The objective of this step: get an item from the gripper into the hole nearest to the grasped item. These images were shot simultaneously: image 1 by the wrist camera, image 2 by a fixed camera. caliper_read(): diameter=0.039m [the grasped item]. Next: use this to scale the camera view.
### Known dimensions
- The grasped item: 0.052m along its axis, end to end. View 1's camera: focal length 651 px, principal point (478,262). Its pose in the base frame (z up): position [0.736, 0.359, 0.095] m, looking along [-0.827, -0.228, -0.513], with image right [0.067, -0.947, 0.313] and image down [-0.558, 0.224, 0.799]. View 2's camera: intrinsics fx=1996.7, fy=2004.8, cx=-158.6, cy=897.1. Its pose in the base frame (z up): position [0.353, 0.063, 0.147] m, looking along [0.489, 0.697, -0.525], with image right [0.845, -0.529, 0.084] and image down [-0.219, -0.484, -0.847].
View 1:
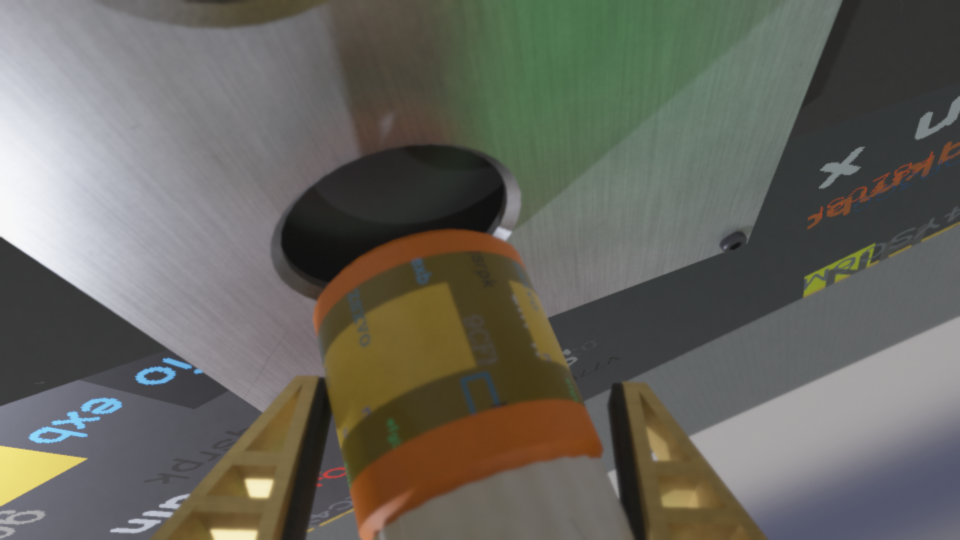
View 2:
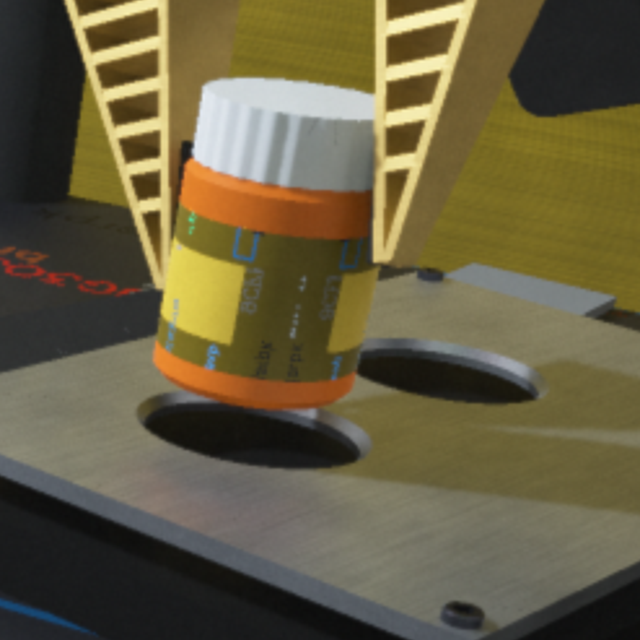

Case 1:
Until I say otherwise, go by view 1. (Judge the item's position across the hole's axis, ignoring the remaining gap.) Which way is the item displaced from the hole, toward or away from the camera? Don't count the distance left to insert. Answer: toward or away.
away

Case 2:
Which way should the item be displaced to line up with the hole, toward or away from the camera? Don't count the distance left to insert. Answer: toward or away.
toward

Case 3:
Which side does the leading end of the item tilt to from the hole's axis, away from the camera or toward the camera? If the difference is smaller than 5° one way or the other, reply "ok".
ok
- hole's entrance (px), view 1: (401,236)
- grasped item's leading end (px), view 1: (418,290)
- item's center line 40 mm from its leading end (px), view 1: (489,506)
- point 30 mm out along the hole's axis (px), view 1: (448,379)
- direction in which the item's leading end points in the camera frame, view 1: [-0.31, -0.80, 0.51]
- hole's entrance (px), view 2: (253,427)
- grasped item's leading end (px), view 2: (250,380)
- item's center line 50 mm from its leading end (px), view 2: (302,111)
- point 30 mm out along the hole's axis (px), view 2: (283,275)
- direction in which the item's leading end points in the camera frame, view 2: [-0.08, 0.85, 0.52]
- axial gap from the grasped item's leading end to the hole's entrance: 10.0 mm
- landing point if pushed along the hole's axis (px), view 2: (241,430)
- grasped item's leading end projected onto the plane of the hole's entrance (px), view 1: (405,247)
